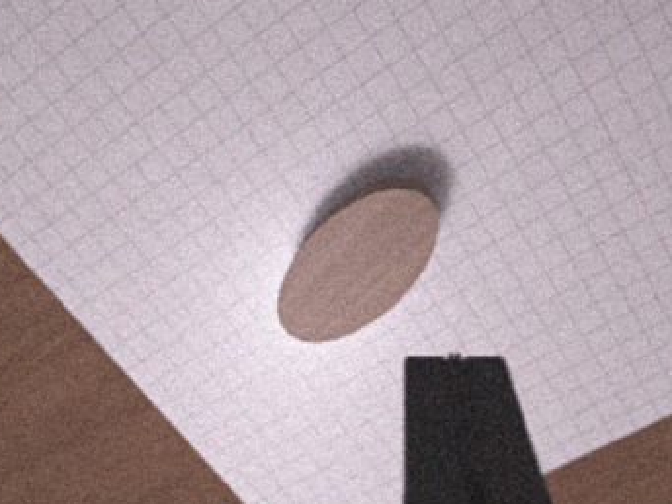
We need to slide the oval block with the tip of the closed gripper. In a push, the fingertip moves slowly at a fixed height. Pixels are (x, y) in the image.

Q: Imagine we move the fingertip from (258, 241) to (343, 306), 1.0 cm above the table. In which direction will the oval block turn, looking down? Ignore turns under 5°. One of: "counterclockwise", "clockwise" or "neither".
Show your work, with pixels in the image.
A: In the image, it goes mostly right.
The center of mass is at (357, 260).
The push's line passes below the center of mass.
Pushing right, below the center of mass, turns it counterclockwise.
Answer: counterclockwise
